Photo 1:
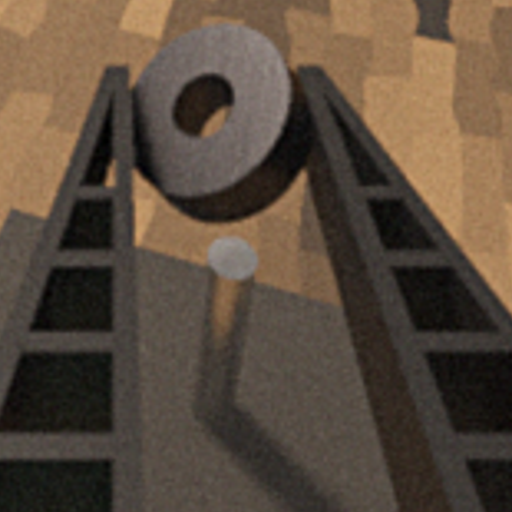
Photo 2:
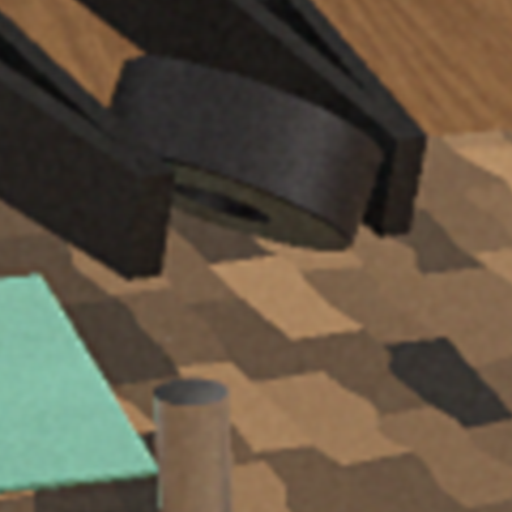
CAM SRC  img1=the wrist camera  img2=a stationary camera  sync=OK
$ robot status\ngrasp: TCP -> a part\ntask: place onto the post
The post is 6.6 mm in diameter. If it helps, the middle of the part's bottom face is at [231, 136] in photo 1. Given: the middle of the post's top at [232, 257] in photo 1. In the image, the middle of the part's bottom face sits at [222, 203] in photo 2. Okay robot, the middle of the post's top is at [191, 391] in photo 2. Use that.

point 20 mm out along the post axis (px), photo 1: [248, 147]
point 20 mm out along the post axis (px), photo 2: [181, 170]
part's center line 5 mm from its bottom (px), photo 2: [240, 148]
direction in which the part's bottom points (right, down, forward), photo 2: [-0.30, 0.95, -0.08]
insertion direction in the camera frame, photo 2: [-0.05, 0.89, 0.45]
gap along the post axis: 18 mm
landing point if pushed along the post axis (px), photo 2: [229, 401]
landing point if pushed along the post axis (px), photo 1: [219, 233]

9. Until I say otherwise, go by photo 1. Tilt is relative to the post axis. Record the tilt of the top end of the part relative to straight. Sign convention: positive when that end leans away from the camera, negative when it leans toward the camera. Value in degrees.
-20°

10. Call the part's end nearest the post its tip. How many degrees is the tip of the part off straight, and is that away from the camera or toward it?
20°, away from the camera

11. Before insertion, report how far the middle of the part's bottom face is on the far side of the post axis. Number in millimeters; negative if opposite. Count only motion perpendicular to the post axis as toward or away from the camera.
3

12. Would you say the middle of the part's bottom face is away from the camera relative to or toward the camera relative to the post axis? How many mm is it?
away, 3 mm

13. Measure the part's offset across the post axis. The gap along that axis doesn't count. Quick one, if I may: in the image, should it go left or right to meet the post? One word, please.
right

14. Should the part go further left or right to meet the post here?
right

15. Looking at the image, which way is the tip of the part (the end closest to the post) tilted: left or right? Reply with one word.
right

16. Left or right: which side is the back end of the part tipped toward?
Left
